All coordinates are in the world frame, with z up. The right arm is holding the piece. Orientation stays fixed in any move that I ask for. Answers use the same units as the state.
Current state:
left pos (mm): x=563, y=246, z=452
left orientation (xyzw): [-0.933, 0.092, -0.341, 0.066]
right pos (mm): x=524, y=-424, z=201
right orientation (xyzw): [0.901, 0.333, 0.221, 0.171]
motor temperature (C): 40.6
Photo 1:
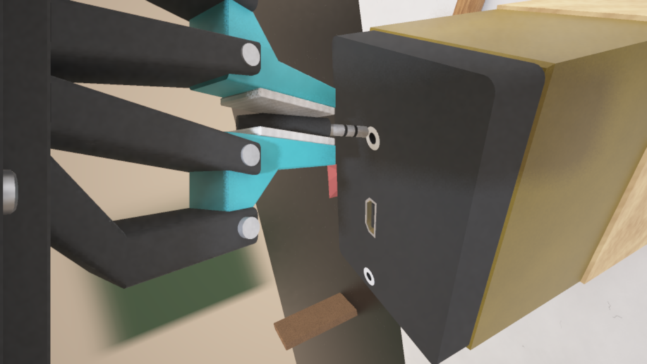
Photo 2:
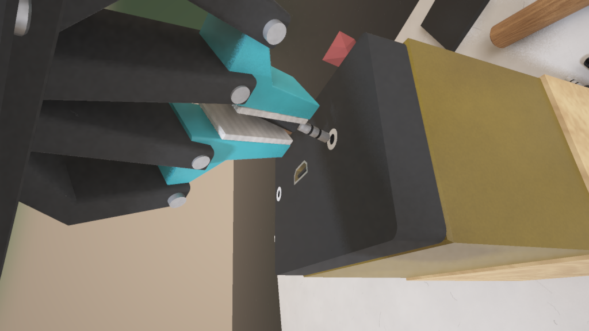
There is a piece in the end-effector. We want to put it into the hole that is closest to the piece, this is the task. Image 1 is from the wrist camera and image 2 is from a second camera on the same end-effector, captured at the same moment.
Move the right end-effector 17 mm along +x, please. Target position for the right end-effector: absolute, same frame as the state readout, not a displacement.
x=541, y=-424, z=201
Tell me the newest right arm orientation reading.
[0.901, 0.333, 0.221, 0.171]
